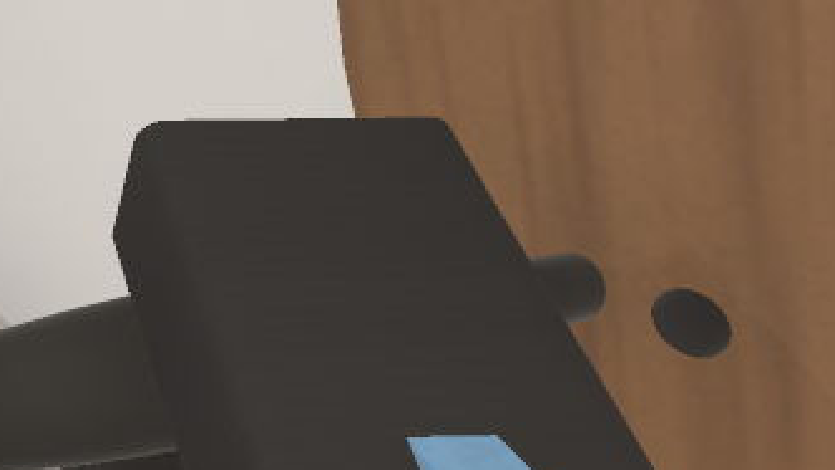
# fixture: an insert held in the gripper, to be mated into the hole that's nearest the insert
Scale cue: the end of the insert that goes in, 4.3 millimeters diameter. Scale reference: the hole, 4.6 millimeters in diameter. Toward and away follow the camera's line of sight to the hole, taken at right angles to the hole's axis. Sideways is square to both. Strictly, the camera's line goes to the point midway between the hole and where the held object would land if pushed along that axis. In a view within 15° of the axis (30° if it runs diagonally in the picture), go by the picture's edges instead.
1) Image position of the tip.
(574, 286)
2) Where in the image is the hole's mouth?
(690, 323)
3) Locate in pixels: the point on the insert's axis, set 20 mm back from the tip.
(336, 334)
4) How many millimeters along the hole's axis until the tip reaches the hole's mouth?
3 mm
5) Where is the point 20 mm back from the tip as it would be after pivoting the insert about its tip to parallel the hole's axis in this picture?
(361, 431)
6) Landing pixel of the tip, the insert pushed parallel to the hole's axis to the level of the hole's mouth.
(602, 267)
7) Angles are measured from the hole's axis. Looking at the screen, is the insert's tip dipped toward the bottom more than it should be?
Yes
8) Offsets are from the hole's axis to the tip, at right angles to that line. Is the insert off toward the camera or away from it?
away
